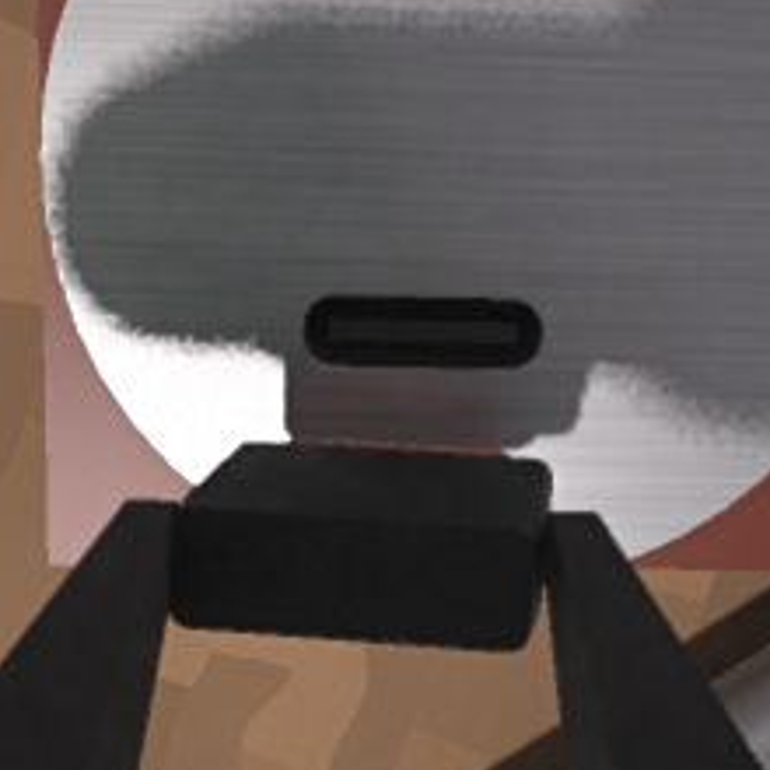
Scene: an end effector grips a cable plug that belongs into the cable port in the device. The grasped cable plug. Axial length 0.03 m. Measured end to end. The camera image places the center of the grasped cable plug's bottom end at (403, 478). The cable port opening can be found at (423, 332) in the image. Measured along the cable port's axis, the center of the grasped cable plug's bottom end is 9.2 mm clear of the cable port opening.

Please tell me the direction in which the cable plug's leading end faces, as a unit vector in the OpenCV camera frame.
[0.07, -0.17, 0.98]

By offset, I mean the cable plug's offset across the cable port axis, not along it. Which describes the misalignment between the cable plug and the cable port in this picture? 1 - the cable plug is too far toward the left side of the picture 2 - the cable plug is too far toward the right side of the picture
1

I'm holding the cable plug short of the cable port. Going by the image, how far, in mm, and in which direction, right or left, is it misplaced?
2 mm, left

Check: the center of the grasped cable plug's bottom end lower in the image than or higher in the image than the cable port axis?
lower

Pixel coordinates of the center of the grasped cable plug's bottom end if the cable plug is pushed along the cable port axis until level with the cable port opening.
(401, 454)

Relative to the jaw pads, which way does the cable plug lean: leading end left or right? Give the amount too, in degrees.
9° right

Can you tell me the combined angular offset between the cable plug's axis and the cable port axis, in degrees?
9
